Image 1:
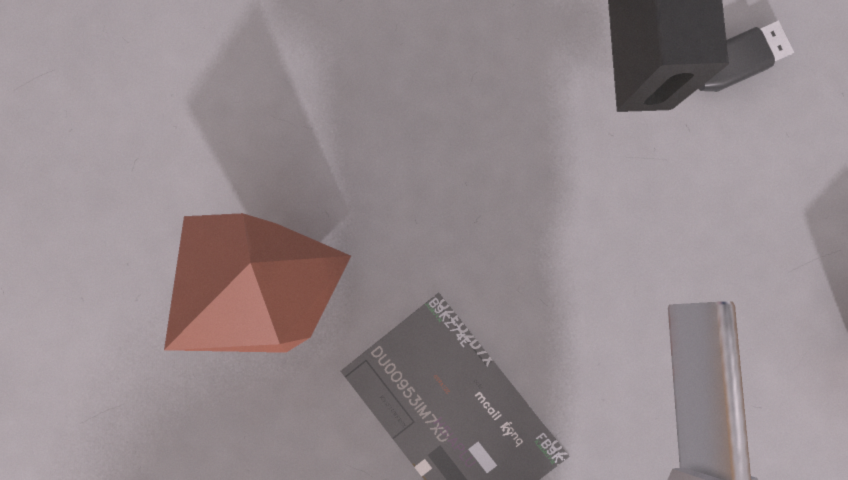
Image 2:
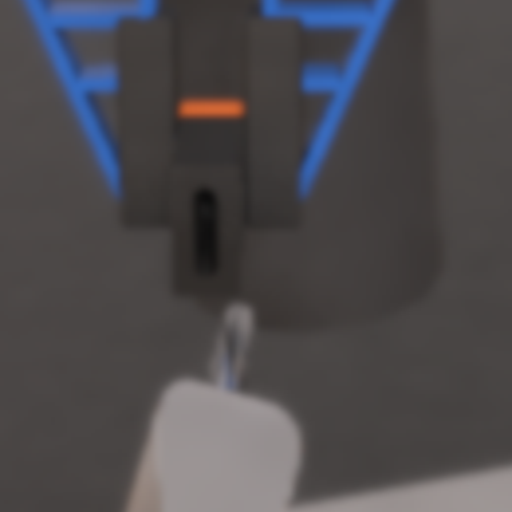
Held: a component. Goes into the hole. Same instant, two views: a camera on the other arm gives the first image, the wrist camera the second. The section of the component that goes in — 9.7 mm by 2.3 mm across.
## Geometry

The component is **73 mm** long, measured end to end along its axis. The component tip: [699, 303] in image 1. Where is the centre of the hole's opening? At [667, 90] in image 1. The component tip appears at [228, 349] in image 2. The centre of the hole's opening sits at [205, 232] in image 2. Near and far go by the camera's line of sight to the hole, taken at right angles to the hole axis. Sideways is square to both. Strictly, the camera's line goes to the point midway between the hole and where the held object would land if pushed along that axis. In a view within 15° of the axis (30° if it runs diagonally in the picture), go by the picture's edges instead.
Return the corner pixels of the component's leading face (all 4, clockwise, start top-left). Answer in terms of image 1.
[665, 304], [721, 301], [736, 301], [679, 304]
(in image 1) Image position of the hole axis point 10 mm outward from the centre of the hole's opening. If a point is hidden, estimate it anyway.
[674, 172]
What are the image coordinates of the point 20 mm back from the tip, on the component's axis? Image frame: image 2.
[217, 430]
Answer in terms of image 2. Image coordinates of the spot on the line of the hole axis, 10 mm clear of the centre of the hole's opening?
[201, 264]
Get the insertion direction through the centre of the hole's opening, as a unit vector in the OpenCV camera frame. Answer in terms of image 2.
[0.00, -0.41, 0.91]
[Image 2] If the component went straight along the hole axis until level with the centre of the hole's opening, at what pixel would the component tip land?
[233, 260]
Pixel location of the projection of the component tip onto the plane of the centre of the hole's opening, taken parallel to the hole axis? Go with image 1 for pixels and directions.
[680, 98]
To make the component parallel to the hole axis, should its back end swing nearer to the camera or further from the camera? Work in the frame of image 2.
further
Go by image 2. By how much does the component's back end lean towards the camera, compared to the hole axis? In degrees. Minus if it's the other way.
2
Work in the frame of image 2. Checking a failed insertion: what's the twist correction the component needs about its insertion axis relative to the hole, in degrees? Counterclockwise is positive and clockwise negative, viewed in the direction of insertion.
17°
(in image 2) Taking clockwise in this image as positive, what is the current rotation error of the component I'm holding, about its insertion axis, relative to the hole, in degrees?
+17°
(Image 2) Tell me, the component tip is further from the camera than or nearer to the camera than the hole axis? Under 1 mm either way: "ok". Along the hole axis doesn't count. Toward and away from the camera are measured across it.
further
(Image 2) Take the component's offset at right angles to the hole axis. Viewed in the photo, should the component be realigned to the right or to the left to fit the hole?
Left
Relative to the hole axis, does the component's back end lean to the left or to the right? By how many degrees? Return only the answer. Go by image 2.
1° left
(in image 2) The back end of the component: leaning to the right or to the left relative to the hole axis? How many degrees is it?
1° left
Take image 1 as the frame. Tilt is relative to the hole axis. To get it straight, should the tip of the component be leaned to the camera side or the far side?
Lean it 2° to the camera side.
